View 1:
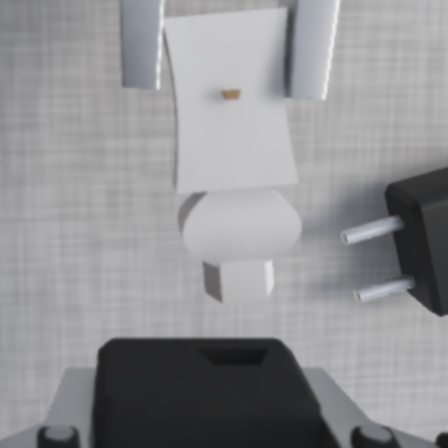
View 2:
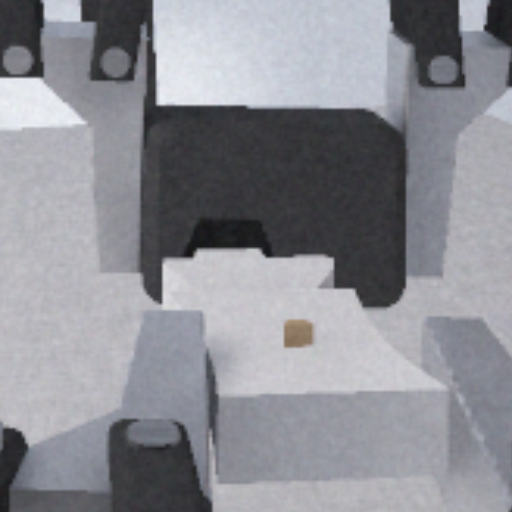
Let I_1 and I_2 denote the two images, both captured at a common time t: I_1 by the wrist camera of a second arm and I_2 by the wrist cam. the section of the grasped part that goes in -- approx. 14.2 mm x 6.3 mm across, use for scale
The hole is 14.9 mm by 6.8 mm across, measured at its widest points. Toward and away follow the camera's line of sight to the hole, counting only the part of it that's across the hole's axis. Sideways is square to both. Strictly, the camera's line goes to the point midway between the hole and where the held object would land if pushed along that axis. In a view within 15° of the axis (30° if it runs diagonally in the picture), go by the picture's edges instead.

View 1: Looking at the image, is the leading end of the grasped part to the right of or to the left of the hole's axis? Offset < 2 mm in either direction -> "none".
none

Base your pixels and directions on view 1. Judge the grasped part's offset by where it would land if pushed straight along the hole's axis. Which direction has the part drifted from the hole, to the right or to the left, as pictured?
It has drifted to the right.

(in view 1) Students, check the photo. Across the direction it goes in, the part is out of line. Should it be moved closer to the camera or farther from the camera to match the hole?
Closer

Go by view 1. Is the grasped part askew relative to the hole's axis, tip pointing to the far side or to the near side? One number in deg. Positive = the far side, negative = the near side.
1

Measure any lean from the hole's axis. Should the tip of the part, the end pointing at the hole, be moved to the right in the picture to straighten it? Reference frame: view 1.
No

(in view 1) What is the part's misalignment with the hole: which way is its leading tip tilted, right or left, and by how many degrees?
Right, 5 degrees
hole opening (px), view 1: [234, 355]
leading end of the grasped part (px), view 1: [242, 296]
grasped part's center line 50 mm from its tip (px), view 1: [223, 47]
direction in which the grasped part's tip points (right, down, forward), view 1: [0.09, 0.99, 0.09]
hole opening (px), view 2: [229, 242]
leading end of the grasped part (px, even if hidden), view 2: [227, 270]
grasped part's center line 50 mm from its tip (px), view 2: [317, 409]
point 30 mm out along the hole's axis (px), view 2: [253, 304]
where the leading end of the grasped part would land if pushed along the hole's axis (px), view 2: [219, 248]
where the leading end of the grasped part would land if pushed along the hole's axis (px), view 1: [241, 353]

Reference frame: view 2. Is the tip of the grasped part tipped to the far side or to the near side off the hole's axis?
near side

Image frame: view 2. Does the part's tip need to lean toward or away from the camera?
It needs to lean away from the camera.
